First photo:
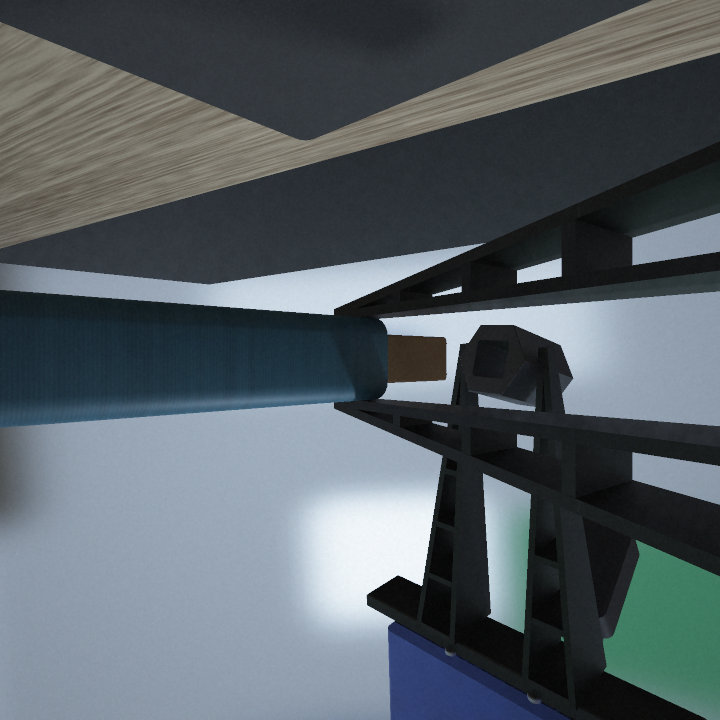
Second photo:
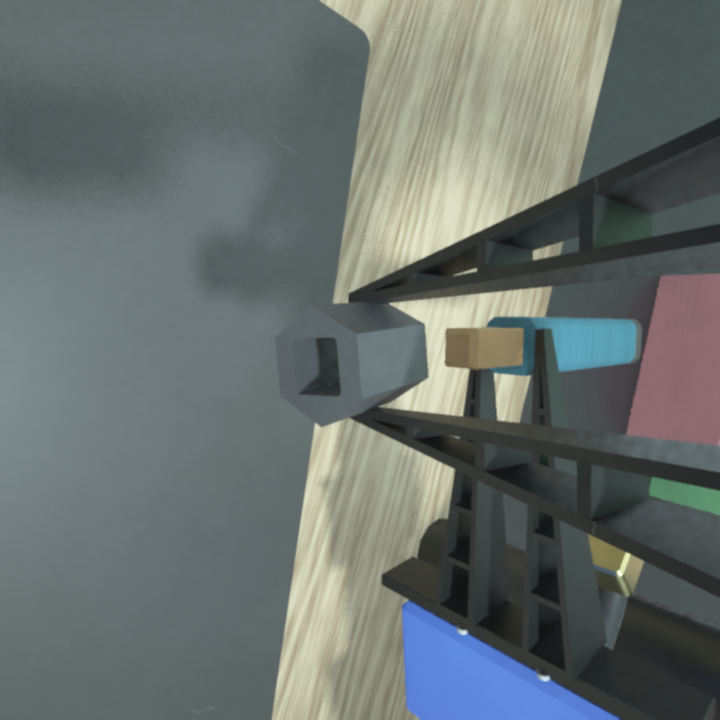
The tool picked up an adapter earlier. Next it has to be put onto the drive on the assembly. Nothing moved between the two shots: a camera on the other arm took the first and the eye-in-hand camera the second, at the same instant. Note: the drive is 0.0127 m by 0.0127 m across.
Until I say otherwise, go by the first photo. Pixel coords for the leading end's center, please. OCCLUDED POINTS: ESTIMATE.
(490, 358)
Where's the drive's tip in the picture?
(433, 358)
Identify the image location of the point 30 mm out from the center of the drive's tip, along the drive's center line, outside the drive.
(488, 358)
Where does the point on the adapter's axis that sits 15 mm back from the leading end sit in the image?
(515, 367)
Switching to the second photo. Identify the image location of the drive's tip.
(457, 348)
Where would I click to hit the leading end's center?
(388, 351)
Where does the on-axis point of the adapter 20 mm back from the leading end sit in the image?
(344, 361)
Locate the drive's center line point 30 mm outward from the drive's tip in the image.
(391, 351)
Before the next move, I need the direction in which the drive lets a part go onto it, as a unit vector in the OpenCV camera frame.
[0.75, -0.04, 0.66]
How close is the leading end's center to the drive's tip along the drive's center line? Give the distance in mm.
31 mm
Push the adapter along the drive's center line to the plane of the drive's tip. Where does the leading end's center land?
(457, 348)
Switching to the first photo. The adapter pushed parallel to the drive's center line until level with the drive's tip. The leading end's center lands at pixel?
(433, 358)
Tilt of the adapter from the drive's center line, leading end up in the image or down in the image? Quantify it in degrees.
12.0° up
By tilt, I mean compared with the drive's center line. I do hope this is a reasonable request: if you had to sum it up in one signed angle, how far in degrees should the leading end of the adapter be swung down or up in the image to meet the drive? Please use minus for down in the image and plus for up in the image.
-12.0°
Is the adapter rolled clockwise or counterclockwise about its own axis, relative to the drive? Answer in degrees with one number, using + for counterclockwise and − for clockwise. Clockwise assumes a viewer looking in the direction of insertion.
3.4
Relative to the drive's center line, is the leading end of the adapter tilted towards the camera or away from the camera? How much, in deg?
4.1° away
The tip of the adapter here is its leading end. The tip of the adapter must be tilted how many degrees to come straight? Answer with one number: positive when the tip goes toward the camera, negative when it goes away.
+4.1°
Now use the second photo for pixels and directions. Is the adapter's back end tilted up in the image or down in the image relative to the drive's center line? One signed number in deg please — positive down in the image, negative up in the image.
5.1
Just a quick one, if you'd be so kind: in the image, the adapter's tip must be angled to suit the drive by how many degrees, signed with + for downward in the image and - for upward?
+5.1°
